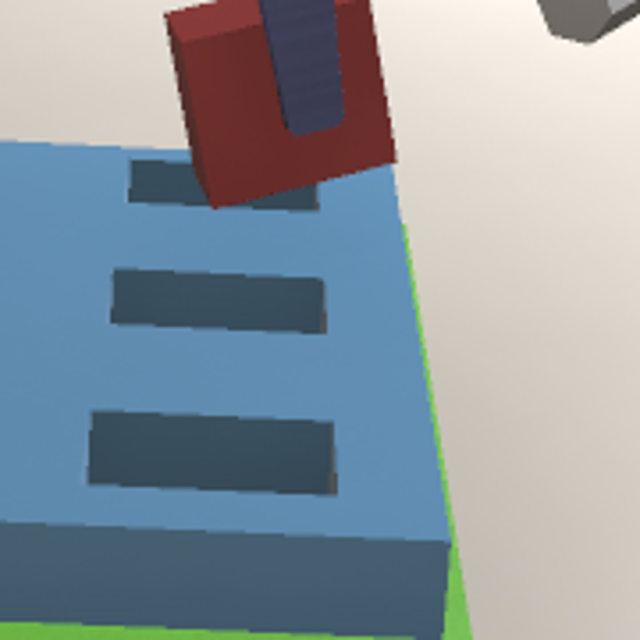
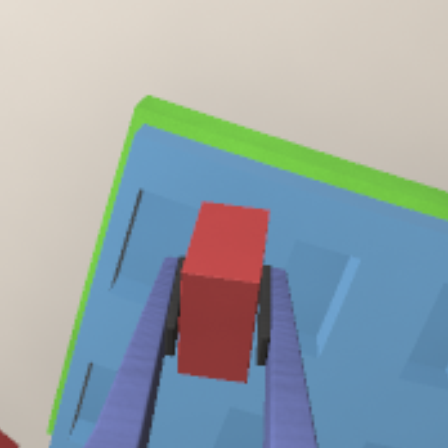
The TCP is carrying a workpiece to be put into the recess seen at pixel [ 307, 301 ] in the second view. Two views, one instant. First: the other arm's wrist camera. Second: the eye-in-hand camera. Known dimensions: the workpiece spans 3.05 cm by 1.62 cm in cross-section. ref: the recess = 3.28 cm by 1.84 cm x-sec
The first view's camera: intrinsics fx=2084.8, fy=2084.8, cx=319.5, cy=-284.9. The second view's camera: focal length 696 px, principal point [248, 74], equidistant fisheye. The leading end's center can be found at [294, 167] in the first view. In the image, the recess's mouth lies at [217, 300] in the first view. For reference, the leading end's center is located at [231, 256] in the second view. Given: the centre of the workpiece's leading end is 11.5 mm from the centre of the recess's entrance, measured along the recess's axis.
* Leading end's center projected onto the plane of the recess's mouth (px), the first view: [290, 234]
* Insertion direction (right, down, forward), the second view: [0.04, -0.15, 0.99]
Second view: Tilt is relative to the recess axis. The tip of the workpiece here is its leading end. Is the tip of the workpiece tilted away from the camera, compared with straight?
No
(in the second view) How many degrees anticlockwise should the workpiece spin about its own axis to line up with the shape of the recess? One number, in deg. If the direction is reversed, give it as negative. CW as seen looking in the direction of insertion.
-12
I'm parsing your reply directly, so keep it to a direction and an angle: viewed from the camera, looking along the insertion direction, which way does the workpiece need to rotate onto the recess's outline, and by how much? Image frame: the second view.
clockwise 12°
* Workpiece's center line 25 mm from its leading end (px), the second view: [217, 322]
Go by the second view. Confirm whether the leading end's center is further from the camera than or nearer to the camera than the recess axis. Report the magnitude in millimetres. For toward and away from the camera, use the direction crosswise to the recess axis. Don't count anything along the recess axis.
Nearer, 18.1 mm
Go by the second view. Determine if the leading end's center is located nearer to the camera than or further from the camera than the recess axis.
Nearer
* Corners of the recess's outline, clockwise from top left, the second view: [295, 239], [360, 259], [318, 358], [256, 340]
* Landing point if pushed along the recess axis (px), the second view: [234, 239]
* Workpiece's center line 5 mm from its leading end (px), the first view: [289, 139]
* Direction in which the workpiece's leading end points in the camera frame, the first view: [0.16, 0.97, 0.20]
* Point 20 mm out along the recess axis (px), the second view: [310, 338]
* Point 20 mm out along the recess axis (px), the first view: [225, 175]
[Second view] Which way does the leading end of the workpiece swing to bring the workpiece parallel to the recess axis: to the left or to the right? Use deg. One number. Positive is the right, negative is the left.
-3
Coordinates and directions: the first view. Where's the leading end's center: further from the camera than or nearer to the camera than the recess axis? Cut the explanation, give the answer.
Further
